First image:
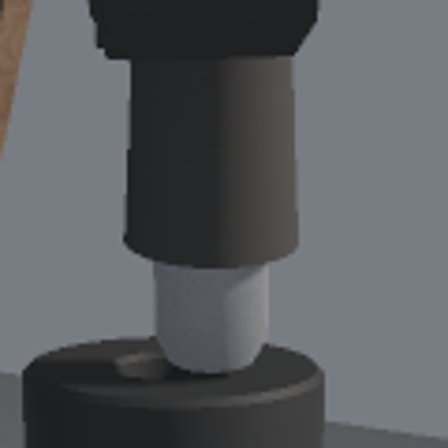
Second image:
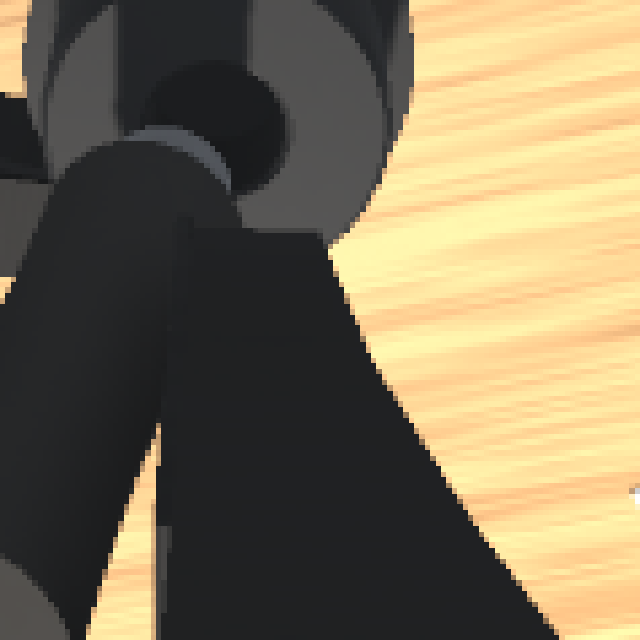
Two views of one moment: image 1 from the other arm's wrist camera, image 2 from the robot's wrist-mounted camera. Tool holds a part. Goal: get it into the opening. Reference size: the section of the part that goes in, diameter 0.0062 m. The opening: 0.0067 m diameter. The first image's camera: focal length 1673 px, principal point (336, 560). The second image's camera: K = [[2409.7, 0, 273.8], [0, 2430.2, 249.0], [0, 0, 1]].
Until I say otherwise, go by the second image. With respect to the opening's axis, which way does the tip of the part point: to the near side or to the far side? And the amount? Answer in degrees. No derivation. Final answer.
0 degrees
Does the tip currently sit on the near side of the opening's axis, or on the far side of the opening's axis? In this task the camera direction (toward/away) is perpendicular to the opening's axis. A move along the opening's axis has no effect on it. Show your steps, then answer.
The second image: tip at (173, 175), opening at (216, 131)
The first image: tip at (211, 355), opening at (174, 365)
Let g be the gap along the axis, d the offset away from the second image's camera, and s the offset to the right in the second image
s ≈ -1.9 mm
In the second image it looks 2.1 mm out along the axis: 0.41 g + 0.91 d + 0.02 s = 2.1
In the first image it looks 0.5 mm out along the axis: 0.98 g + 0.01 d + 0.22 s = 0.5
Solving: g = 0.9 mm, d = 1.9 mm
=> Far side
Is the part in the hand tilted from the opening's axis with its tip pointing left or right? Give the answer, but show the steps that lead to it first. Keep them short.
Tip at (173, 175)
30 mm back along its center line: (9, 507)
If it were straight, that would be at (147, 525)
The difference has a component of 138.7 px left
At about 27.16 px/mm, that's 138.7 / 27.16 = 5.1 mm
Its back end leans asin(5.1 / 30) = 10° that way, so its tip points right
=> Right
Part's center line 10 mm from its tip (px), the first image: (211, 177)
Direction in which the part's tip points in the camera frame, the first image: [-0.04, 0.88, 0.48]
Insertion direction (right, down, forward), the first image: [-0.02, 0.95, 0.33]
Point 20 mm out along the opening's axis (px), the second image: (207, 335)
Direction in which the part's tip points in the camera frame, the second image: [0.17, -0.43, 0.89]
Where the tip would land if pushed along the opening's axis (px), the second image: (174, 166)
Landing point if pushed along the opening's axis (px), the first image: (211, 372)
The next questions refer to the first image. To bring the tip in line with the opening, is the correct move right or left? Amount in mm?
2.0 mm left
